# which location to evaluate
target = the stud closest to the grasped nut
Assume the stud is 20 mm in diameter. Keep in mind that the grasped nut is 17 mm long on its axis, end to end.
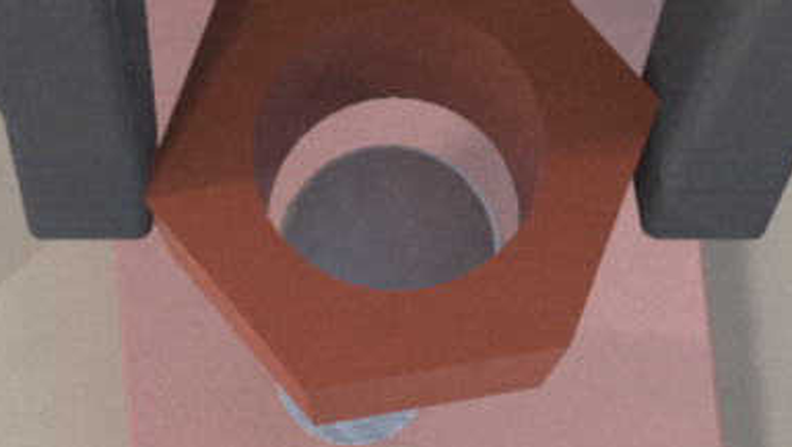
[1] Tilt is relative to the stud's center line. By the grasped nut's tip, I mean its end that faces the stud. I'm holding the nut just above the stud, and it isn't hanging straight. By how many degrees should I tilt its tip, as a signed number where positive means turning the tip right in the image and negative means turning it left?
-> -4°
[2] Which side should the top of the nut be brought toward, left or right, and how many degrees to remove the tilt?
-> Right, 4°
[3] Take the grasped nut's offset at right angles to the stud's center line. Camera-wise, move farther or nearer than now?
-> Nearer
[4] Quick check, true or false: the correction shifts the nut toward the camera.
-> True
